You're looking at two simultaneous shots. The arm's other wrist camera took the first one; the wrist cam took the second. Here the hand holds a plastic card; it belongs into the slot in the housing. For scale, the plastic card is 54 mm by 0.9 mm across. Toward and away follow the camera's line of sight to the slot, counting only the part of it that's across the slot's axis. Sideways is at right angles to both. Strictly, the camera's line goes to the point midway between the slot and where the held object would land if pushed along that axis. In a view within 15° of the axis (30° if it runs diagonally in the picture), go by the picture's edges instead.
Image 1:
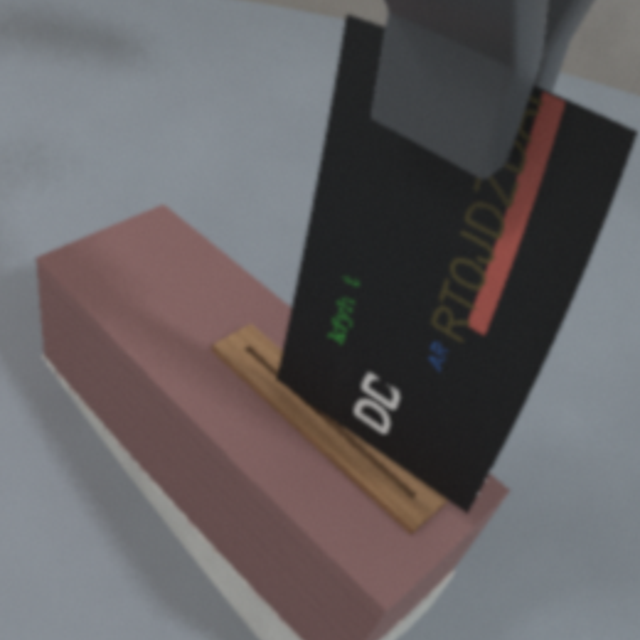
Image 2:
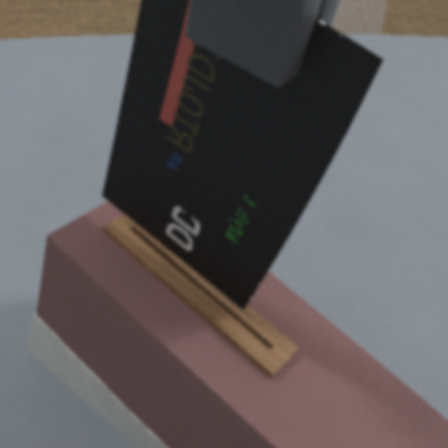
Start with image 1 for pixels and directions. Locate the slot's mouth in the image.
[326, 418]

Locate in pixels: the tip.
[368, 443]

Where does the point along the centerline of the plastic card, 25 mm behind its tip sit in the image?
[398, 358]

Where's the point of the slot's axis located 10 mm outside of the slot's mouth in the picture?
[335, 390]

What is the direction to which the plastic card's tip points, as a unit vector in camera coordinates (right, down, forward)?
[-0.07, 0.82, 0.57]

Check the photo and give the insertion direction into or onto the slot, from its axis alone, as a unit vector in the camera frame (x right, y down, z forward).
[-0.06, 0.75, 0.66]

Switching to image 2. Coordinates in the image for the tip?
[170, 250]

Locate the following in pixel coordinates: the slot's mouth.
[199, 285]

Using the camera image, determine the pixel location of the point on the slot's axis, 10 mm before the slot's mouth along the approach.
[208, 262]

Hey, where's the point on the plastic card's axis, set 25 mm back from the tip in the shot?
[192, 194]

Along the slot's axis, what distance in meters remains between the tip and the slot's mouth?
0.003 m

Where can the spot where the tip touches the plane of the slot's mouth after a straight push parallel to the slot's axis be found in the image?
[168, 258]

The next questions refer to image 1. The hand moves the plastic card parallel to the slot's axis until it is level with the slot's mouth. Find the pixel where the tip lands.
[364, 452]

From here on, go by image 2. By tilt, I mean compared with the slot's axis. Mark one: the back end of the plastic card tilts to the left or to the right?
right

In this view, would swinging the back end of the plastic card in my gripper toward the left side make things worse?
No

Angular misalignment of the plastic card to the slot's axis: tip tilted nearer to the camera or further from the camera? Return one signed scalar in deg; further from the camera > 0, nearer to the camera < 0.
6

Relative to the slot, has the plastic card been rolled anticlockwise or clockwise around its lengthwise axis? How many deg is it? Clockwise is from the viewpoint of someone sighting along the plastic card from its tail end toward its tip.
5 degrees anticlockwise

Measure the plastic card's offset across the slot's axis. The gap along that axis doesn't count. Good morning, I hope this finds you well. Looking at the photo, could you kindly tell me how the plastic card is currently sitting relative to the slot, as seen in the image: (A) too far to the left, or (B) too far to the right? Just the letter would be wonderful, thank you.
A

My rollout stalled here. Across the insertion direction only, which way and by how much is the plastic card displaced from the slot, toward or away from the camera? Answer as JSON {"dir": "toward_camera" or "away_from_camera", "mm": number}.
{"dir": "away_from_camera", "mm": 5}

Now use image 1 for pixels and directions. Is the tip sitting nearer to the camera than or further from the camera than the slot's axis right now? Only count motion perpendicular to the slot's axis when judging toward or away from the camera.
Nearer

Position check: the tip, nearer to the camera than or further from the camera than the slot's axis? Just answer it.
Nearer

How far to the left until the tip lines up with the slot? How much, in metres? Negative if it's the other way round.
0.011

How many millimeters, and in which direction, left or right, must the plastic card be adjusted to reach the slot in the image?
11 mm, left
